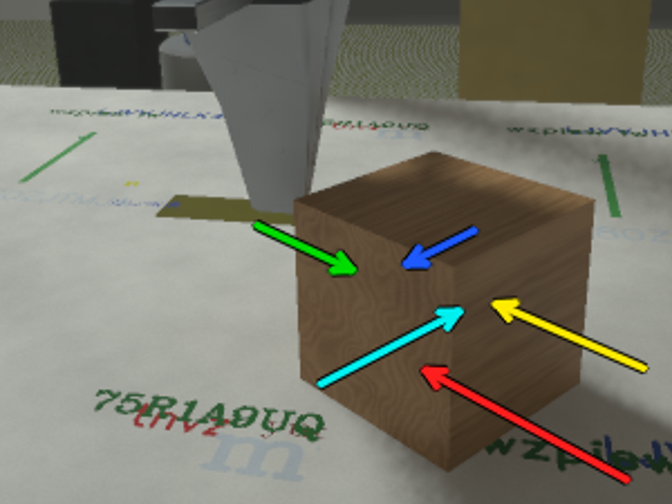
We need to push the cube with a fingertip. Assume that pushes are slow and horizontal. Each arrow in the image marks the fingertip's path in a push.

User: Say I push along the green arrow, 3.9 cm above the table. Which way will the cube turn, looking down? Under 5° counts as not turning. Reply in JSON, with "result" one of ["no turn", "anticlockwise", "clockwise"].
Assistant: {"result": "anticlockwise"}
